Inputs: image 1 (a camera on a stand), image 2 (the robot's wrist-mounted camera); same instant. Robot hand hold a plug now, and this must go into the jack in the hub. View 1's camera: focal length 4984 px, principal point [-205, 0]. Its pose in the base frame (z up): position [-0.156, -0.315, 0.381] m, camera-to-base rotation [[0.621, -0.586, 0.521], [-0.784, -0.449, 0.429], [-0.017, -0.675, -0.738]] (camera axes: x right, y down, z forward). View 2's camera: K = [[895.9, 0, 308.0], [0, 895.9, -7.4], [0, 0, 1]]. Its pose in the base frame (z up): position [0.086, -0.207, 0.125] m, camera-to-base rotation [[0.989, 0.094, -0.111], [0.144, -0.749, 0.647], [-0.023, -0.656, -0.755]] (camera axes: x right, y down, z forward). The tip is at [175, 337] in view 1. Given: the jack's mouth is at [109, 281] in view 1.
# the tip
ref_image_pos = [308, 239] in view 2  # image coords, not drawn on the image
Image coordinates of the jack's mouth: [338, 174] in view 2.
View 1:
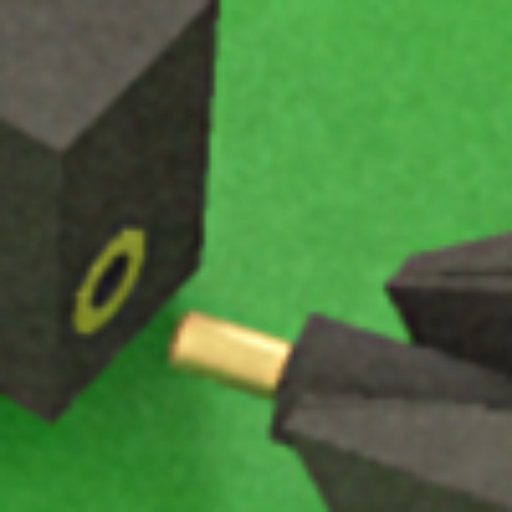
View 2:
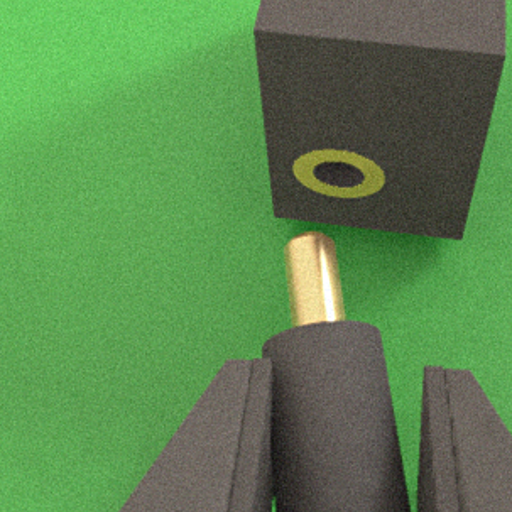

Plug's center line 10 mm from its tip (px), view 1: [282, 372]
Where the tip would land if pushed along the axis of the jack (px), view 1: [95, 290]
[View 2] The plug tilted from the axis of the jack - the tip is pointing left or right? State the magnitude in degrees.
15.2° left
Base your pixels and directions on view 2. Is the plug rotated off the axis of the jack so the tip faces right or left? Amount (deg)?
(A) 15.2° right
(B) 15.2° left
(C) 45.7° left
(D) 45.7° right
B
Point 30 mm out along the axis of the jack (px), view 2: [299, 458]
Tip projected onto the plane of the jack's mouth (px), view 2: [319, 168]
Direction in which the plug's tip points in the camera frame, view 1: [-0.92, -0.30, 0.26]
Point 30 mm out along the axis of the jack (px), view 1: [388, 443]
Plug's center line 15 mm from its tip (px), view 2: [326, 384]
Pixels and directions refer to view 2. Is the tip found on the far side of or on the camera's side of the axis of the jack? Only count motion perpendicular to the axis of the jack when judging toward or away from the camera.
Camera's side
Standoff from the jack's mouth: 0.88 cm
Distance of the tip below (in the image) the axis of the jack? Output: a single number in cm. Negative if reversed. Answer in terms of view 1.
0.13
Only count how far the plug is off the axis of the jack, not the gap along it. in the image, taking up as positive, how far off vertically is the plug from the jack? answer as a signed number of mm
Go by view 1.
-1.3 mm
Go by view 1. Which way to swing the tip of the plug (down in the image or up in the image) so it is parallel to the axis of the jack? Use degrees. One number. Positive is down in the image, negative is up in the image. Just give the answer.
-11.7
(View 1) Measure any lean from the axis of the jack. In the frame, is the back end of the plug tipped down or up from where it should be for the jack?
up
